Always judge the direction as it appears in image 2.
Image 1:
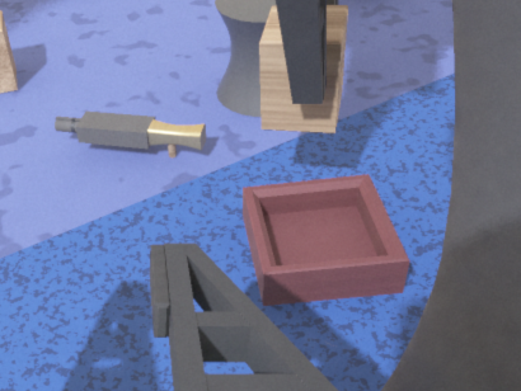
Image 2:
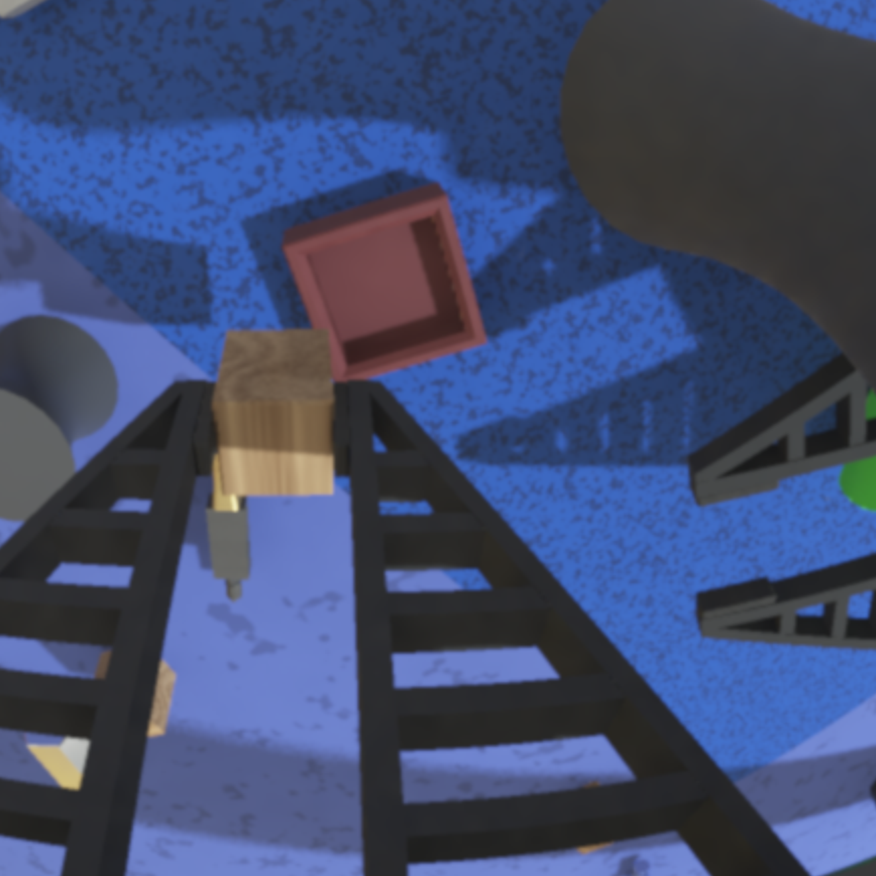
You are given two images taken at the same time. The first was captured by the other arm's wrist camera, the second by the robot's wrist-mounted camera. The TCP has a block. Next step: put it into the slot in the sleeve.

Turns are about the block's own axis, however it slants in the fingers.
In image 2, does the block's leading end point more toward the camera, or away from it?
away
